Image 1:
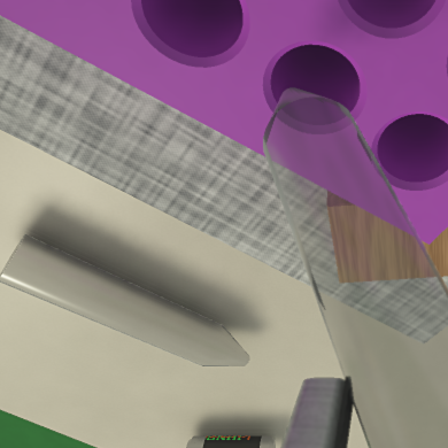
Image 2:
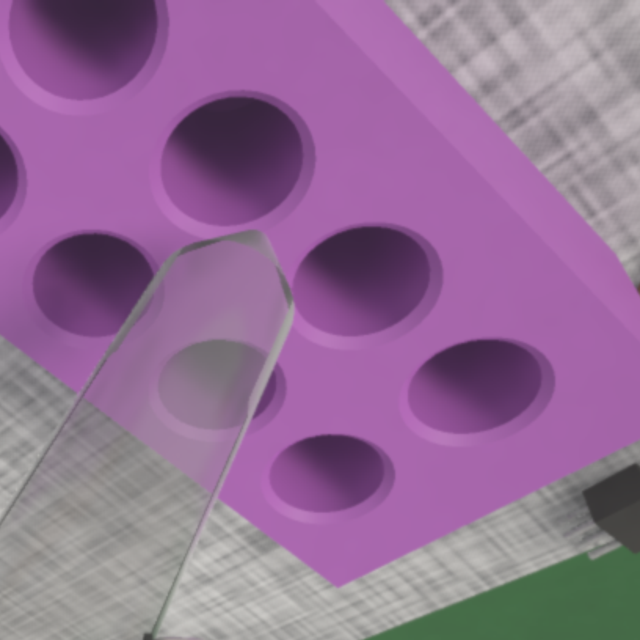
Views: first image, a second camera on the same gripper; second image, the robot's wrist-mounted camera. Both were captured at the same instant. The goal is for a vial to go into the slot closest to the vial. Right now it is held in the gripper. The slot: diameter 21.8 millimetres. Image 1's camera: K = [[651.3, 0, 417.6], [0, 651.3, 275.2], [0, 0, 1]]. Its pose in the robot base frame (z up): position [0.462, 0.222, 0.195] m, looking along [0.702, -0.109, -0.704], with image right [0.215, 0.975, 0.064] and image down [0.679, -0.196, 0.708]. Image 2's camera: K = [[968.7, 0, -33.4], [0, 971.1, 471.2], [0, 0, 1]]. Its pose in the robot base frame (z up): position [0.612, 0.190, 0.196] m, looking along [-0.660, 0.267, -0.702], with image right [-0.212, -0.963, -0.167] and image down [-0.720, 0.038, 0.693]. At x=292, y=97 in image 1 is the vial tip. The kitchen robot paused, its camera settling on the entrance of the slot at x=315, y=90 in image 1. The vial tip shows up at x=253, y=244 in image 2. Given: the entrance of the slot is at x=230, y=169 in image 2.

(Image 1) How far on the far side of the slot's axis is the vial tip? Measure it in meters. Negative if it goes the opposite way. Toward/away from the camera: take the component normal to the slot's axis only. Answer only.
-0.004
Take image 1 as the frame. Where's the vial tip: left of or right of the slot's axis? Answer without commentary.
left
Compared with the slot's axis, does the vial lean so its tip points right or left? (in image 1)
left
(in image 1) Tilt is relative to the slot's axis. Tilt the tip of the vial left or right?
Right
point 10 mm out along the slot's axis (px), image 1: x=313, y=112
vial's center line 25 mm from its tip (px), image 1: x=320, y=160
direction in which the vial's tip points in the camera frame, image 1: [-0.35, -0.67, 0.65]
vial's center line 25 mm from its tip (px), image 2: x=206, y=332
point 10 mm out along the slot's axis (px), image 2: x=232, y=201
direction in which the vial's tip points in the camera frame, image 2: [0.44, -0.62, 0.65]
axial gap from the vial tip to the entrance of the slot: 0.013 m
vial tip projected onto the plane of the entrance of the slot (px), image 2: x=250, y=202
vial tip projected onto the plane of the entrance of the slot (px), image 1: x=295, y=70
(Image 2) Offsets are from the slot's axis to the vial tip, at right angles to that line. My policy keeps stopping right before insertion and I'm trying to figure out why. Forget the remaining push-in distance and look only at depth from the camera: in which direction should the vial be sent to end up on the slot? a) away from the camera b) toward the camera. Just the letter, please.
b
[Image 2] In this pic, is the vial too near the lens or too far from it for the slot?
Too far
